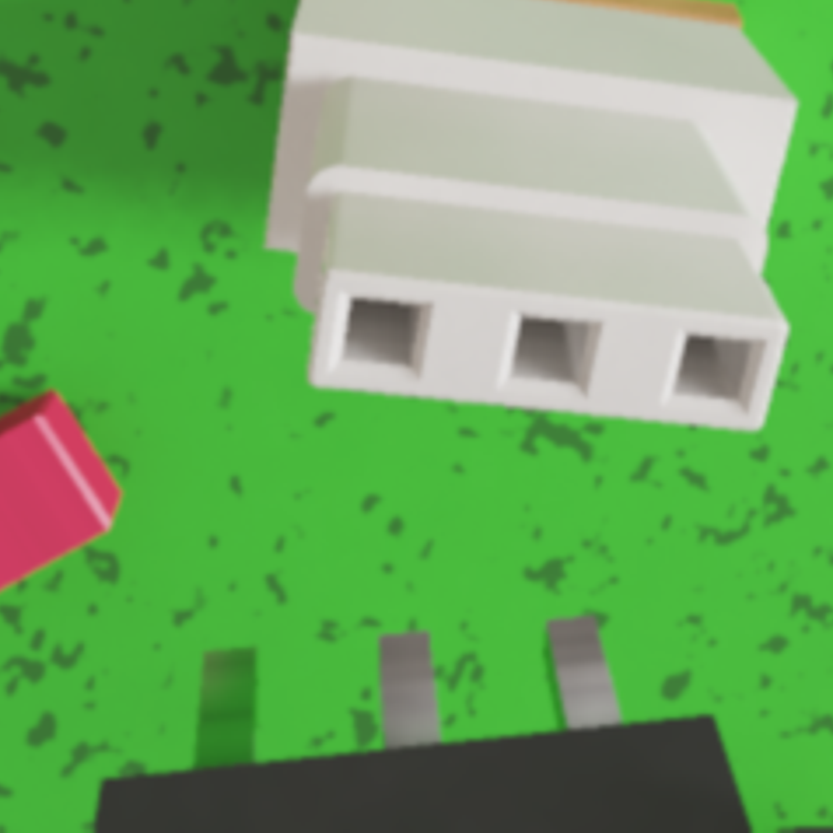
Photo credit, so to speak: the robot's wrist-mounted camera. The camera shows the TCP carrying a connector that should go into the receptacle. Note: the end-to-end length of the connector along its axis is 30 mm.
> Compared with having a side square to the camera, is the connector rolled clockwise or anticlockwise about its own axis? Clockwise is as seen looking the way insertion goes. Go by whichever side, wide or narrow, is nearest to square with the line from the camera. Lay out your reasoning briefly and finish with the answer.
Across its leading end, its midline runs from (204, 669) to (592, 632)
Square to the camera, that would run from (205, 679) to (593, 622)
So it's rolled about 4° clockwise
So: clockwise
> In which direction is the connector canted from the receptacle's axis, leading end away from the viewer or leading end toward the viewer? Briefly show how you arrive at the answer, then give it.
If it were straight, the connector would be seen about 46° from end-on
It's seen about 51° from end-on
Its tail end leans 51 - 46 = 5° away from the viewer, so its leading end points toward the viewer
So: toward
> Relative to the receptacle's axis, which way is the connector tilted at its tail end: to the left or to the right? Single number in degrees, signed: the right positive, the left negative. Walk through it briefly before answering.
Leading end at (403, 650)
10 mm back along its center line: (414, 789)
If it were straight, that would be at (402, 779)
The difference has a component of 10.7 px to the right
At about 15.85 px/mm, that's 10.7 / 15.85 = 0.7 mm
Its tail end leans asin(0.7 / 10) = 4° that way, so its leading end points to the left
So: 4
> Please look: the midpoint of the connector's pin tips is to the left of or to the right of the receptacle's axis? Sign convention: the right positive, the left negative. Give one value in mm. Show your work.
Leading end at (403, 650), receptacle at (549, 356)
Gap along the axis ≈ 4.7 mm
Pushed straight in, it lands at (403, 599)
Its miss has a component of 164.4 px to the left
Scale that way ≈ 13.79 px/mm
Offset = 164.4 / 13.79 = 11.9 mm
So: -11.9
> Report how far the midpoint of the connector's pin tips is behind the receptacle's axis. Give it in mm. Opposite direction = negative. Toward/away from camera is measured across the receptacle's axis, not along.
19.9
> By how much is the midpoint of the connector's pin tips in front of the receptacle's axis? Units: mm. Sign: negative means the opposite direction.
-19.9
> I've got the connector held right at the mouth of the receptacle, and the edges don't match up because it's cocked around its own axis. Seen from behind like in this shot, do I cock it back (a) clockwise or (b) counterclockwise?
a
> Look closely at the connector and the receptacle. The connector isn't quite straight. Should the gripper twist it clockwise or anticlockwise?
clockwise
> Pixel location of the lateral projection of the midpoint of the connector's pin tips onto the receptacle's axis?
(557, 396)
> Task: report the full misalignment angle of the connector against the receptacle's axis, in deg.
7 degrees
